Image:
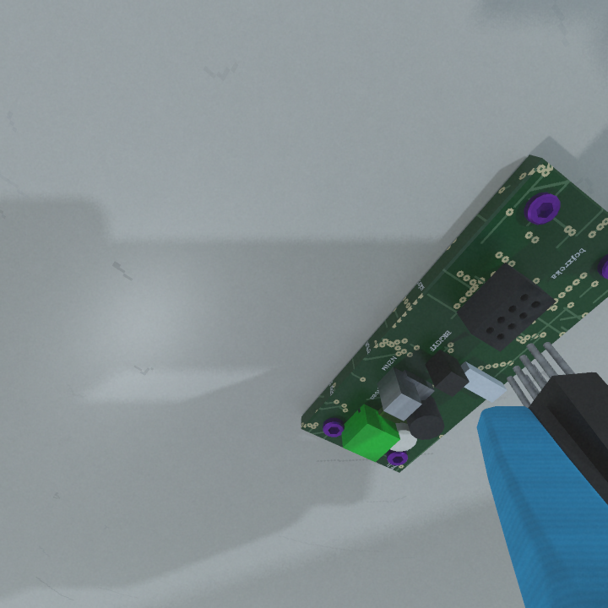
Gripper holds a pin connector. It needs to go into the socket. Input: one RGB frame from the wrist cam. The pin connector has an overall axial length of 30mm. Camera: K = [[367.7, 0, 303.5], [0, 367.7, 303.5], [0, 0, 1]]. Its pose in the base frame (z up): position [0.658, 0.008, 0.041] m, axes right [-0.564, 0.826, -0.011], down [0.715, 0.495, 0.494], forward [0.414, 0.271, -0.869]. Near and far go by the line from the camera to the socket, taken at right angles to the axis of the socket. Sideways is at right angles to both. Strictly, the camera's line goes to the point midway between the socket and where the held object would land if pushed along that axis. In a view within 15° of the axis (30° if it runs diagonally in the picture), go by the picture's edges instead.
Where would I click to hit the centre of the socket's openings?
[512, 318]
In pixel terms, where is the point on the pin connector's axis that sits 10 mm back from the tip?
[570, 421]
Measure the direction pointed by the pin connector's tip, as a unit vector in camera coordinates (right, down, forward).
[-0.11, -0.66, 0.74]
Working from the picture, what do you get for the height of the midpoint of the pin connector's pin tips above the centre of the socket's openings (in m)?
0.0087 m
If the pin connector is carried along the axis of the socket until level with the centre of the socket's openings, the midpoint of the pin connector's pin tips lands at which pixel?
[501, 329]
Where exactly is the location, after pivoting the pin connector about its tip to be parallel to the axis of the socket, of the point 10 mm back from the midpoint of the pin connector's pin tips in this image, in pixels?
[567, 411]
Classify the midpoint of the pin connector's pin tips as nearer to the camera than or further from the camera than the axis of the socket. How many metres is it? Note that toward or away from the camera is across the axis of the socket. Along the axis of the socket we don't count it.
Further, 0.0007 m
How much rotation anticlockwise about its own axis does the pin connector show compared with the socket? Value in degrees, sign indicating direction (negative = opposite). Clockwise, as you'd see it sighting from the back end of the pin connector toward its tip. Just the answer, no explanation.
+32
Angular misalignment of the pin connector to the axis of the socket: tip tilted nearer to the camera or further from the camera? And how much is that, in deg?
Nearer, 14°
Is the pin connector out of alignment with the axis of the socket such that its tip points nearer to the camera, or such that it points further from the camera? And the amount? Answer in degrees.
Nearer, 14°
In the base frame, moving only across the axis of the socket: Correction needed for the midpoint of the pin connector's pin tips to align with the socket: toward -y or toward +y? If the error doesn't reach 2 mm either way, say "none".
none
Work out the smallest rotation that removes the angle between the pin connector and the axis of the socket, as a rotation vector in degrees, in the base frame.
[13, -6, 0]
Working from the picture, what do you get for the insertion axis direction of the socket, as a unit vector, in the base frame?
[0.00, 0.00, -1.00]
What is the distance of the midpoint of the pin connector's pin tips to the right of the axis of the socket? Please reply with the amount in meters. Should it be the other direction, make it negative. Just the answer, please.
-0.0026
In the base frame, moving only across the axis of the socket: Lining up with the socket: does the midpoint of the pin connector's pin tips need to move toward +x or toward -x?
-x
